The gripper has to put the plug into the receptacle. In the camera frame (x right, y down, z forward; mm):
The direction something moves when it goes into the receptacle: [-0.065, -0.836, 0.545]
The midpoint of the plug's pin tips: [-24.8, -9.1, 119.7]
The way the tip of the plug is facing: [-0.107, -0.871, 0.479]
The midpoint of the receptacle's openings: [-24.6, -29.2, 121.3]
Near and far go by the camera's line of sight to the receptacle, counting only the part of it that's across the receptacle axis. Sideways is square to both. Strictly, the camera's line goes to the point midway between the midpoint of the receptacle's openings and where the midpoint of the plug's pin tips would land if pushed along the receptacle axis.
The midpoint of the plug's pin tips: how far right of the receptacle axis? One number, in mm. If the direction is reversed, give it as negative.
0.7
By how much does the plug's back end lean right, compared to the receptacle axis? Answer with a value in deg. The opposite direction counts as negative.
3
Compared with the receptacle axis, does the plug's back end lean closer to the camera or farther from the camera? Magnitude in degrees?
4° farther
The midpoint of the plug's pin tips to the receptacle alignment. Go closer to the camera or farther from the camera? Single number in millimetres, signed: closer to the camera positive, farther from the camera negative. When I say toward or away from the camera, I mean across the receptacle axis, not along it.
9.8
